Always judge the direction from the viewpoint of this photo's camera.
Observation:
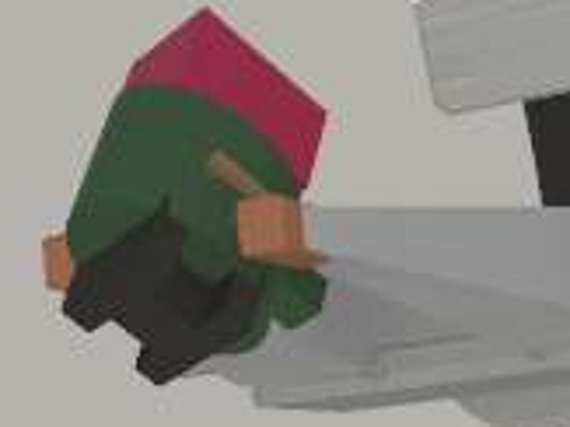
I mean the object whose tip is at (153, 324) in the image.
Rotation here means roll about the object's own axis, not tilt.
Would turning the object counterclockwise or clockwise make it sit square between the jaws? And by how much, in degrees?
clockwise, 24°
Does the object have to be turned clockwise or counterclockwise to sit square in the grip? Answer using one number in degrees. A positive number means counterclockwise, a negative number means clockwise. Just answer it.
-24
